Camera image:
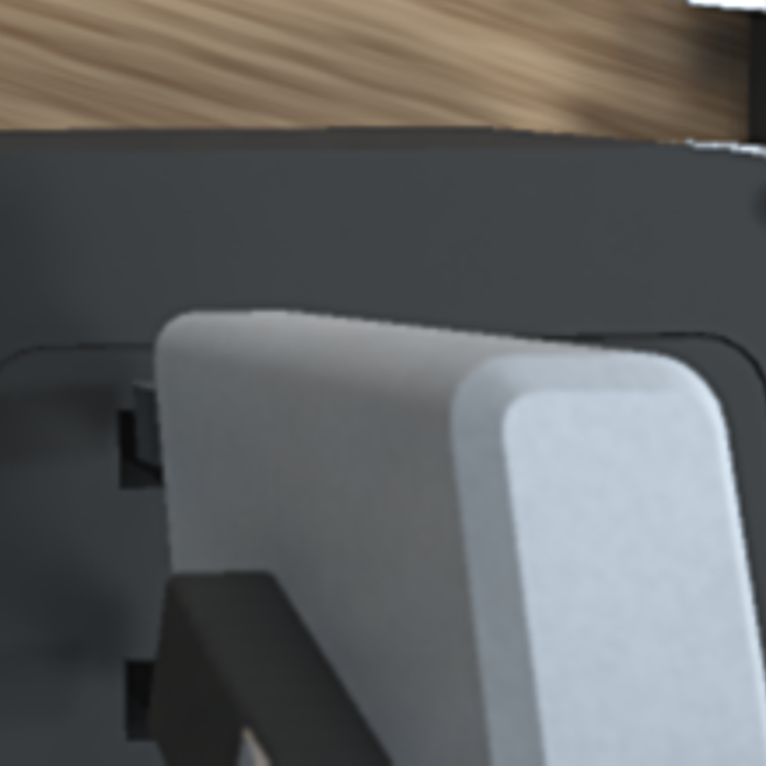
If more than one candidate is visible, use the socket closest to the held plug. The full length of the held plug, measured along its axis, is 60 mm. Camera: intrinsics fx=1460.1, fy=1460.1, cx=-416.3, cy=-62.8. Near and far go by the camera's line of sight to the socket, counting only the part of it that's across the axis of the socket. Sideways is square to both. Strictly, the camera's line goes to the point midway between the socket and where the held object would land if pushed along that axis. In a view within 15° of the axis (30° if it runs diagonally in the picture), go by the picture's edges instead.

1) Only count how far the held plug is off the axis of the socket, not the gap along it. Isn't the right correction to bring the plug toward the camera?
No
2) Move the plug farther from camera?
Yes
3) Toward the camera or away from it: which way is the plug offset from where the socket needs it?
Toward
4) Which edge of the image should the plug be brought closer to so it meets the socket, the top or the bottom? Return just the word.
bottom
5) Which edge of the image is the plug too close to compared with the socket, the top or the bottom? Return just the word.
top
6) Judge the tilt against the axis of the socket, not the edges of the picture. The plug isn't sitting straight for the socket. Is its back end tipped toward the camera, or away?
Toward
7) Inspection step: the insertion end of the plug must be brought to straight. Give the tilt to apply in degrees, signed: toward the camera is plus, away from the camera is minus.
9°
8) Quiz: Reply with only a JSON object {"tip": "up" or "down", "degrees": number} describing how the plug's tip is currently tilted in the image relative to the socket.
{"tip": "down", "degrees": 3}
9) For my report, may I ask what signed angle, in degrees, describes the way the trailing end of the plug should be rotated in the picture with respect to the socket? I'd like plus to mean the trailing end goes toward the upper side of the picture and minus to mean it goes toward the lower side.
-3°
